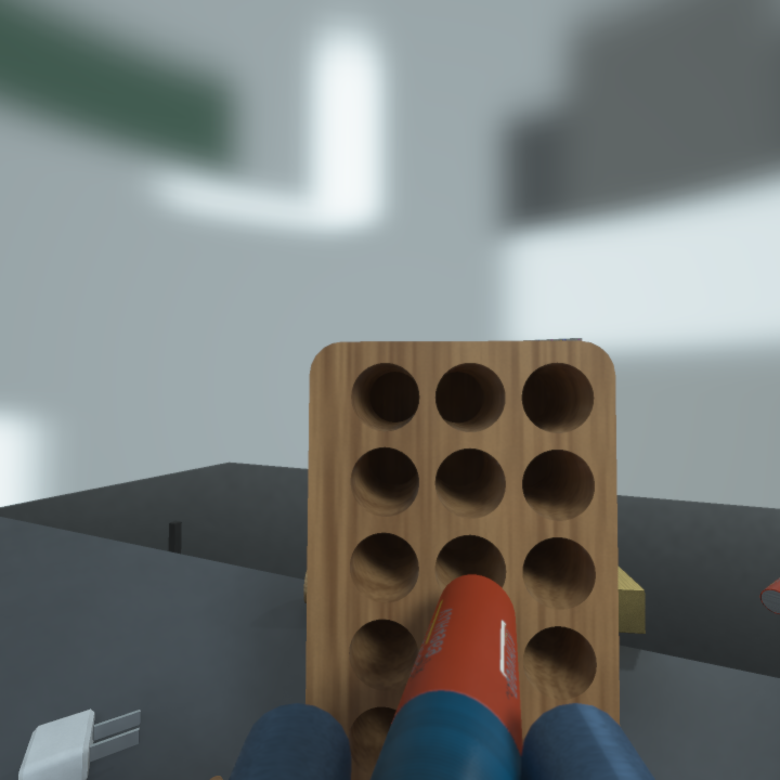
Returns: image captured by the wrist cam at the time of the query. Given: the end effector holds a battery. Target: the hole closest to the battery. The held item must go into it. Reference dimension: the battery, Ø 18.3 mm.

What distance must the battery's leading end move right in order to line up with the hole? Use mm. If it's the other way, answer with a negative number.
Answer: 1.4
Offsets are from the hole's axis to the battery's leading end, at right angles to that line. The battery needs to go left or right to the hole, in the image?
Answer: Right
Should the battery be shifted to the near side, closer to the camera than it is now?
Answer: Yes
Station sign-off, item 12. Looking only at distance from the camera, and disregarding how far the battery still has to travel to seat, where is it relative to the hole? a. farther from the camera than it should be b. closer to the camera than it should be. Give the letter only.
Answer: a
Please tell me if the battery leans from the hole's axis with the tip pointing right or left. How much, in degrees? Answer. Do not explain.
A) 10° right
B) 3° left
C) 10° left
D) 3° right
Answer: A
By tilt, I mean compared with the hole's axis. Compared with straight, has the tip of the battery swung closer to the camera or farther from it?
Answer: farther
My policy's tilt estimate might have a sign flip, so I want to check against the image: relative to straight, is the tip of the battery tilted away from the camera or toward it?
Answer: The tip is tilted away from the camera.
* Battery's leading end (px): (476, 613)
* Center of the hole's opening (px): (470, 570)
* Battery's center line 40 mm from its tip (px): (457, 735)
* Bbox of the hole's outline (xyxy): [435, 535, 505, 606]
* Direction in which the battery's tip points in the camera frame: [0.26, 0.10, 0.96]
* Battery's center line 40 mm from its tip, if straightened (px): (513, 765)
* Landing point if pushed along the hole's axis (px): (468, 585)
